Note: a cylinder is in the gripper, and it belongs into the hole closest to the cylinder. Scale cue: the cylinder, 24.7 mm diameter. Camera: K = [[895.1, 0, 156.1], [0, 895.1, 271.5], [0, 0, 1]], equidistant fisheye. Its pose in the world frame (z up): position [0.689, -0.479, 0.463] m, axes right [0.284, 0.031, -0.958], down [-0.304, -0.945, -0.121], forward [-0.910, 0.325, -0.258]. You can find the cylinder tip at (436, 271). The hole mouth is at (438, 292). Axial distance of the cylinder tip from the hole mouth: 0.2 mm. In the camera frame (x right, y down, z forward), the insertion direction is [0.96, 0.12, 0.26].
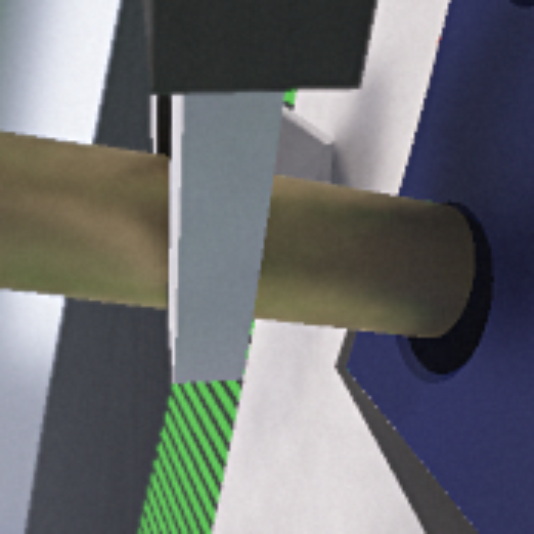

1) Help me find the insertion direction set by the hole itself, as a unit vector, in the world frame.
[0.00, 0.00, -1.00]
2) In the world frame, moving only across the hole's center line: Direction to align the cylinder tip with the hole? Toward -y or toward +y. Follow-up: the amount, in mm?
-y, 4.1 mm
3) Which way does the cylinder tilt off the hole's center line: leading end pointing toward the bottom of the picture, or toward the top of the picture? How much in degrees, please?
0°
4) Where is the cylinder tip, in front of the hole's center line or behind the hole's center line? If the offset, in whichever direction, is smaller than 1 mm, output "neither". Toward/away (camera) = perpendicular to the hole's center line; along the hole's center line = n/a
Behind
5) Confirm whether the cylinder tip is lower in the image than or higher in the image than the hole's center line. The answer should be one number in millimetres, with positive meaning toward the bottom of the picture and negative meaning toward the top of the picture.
-3.7
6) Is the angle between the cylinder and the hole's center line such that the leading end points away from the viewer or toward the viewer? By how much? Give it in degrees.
0°
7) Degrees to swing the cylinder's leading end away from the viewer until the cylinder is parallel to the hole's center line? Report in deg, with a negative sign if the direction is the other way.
0
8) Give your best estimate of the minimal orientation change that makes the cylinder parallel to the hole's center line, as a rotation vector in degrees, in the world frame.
[0, 0, 0]
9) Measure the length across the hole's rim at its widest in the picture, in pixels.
163 px
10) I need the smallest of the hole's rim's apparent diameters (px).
88 px
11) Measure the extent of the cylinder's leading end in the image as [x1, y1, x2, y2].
[401, 205, 474, 337]
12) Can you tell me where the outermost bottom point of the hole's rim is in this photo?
(426, 372)
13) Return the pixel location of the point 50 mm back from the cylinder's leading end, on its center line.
(177, 234)
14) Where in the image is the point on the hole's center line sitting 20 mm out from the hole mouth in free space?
(343, 279)
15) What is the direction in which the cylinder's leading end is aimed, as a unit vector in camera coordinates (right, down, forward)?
[0.96, 0.12, 0.26]
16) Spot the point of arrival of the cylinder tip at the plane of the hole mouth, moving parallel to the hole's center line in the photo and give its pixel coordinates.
(436, 271)
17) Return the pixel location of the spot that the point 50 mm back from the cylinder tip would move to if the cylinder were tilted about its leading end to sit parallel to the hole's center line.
(177, 234)
